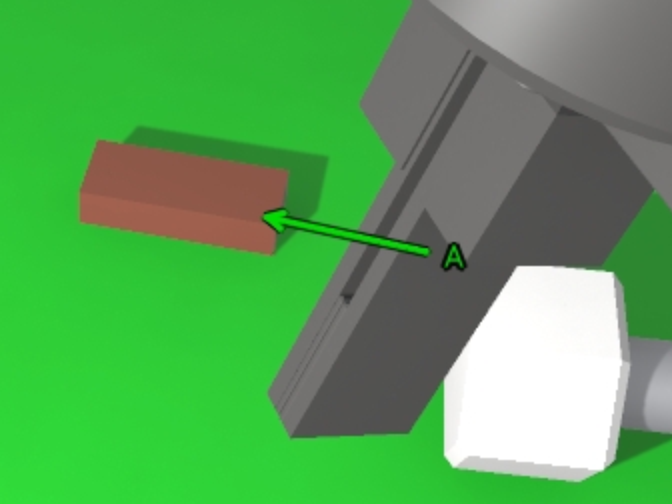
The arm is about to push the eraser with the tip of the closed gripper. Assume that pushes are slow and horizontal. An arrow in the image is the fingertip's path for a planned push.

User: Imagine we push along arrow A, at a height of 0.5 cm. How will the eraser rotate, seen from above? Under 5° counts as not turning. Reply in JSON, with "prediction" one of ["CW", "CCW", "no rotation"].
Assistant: {"prediction": "no rotation"}
